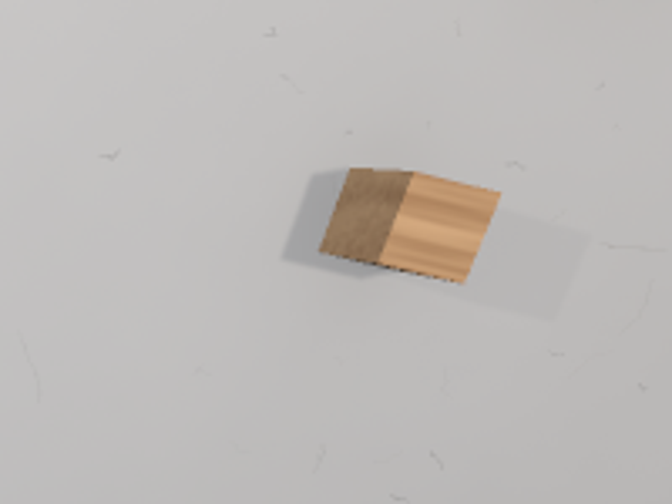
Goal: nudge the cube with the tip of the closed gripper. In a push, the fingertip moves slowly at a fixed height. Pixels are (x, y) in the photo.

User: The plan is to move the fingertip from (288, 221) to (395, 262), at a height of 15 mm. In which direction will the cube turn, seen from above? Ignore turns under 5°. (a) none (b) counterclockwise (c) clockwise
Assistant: b
